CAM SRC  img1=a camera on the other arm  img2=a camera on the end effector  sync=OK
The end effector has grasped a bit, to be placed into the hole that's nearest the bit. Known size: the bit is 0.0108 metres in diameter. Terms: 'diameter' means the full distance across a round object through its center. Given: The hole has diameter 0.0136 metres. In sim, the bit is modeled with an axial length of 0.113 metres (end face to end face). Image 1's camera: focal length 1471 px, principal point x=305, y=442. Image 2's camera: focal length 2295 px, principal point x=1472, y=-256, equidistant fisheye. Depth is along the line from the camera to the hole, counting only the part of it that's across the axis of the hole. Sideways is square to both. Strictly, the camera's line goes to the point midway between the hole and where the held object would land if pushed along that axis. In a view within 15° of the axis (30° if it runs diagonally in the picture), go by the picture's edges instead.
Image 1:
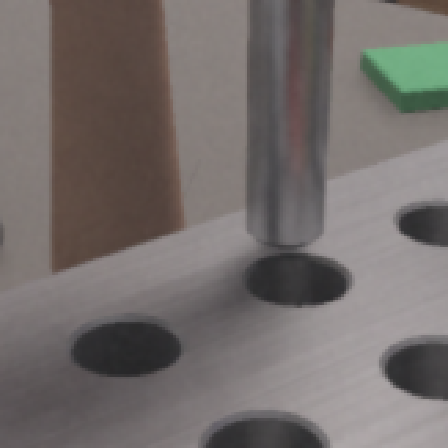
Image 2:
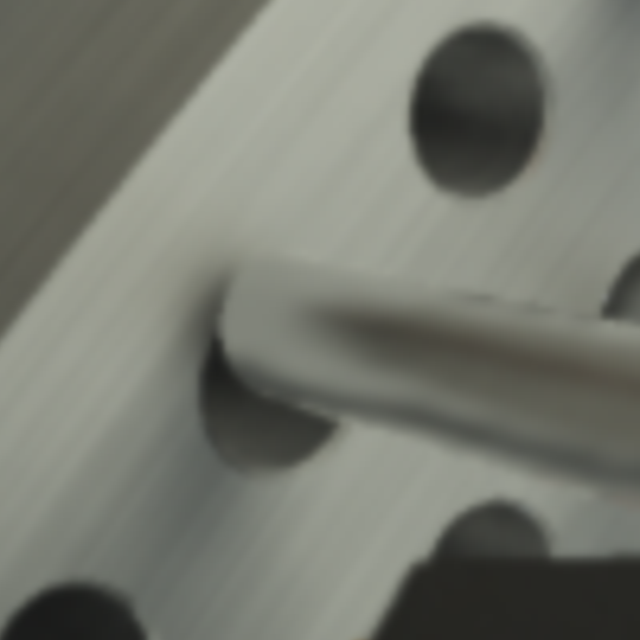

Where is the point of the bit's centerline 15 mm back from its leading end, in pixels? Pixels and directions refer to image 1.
x=288, y=129

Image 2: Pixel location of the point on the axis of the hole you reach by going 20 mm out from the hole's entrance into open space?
x=431, y=447

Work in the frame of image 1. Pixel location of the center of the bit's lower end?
x=285, y=235

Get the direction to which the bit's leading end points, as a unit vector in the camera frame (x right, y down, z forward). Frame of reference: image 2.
[-0.87, 0.04, 0.49]

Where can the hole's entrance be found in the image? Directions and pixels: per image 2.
x=282, y=386

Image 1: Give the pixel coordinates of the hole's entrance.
x=297, y=279

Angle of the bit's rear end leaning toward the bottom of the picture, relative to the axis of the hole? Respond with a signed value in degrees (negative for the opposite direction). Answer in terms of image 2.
-3.0

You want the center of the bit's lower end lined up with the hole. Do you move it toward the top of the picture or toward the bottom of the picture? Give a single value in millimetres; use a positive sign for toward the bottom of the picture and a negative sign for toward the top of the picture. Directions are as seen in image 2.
4.2

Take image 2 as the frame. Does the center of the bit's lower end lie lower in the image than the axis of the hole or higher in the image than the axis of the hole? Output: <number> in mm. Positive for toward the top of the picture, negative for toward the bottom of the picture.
4.2

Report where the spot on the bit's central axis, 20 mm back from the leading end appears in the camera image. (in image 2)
x=429, y=364

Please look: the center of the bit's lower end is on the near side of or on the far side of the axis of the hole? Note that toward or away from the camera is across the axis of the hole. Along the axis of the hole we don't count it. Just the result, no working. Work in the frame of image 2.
Near side

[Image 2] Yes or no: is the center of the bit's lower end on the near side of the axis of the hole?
Yes

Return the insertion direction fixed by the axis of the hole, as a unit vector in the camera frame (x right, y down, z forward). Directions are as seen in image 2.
[-0.87, -0.01, 0.49]

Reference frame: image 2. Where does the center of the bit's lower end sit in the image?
x=276, y=322

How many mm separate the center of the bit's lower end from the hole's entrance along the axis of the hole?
3.4 mm

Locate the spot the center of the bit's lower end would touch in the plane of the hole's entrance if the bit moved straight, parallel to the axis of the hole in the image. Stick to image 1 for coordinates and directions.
x=284, y=257

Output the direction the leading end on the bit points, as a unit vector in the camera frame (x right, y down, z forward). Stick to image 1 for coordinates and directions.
[-0.03, 0.85, 0.53]

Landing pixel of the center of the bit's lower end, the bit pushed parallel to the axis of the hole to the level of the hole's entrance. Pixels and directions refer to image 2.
x=253, y=313
